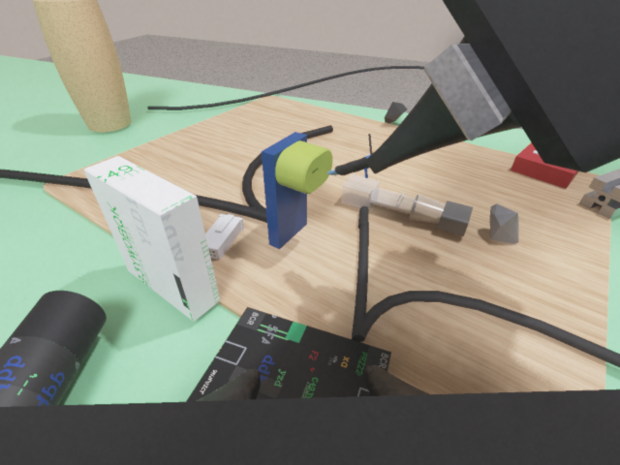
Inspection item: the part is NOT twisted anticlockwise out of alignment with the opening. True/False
True
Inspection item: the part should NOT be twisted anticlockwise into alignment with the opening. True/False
False
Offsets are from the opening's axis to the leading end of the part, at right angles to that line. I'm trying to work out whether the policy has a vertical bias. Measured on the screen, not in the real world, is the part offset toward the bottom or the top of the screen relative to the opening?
Top
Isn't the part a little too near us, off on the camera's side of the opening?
Yes
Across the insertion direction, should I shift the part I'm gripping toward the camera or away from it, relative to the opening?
I should shift it away from the camera.
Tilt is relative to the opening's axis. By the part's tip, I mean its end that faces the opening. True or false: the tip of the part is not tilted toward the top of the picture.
True
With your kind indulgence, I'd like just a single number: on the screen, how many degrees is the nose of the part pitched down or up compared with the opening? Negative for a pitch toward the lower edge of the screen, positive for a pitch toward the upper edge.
-25°
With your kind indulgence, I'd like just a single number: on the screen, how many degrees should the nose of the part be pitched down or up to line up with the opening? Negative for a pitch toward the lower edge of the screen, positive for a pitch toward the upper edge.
+25°
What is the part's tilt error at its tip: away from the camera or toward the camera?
The tip is off by 22° away from the camera.
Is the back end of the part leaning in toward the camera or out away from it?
toward
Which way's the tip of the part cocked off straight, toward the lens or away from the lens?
Away
